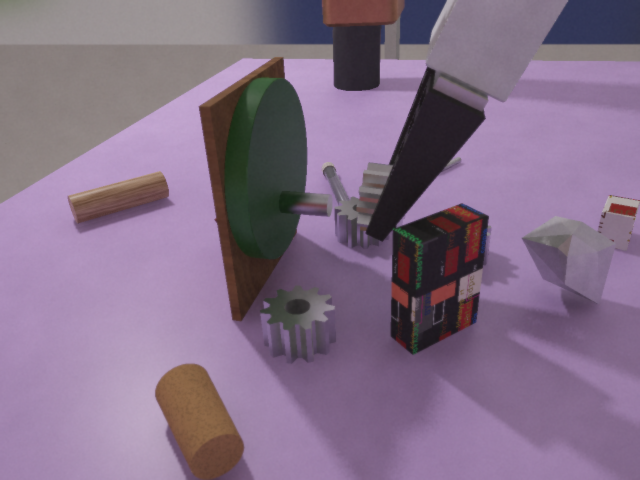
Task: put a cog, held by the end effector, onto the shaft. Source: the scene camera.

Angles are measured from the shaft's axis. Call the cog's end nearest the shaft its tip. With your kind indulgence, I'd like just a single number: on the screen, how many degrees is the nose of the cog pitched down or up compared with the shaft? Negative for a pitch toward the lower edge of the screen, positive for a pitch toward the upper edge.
+4°
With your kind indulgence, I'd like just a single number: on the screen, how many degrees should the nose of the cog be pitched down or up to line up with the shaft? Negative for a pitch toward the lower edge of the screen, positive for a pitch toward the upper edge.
-4°
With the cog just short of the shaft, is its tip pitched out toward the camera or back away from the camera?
Back away from the camera
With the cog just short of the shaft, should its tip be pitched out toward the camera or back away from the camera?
Out toward the camera
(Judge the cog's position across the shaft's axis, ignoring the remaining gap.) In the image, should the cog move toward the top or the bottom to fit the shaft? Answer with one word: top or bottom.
bottom
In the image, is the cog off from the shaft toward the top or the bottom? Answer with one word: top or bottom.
top
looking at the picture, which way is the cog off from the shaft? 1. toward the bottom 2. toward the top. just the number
2
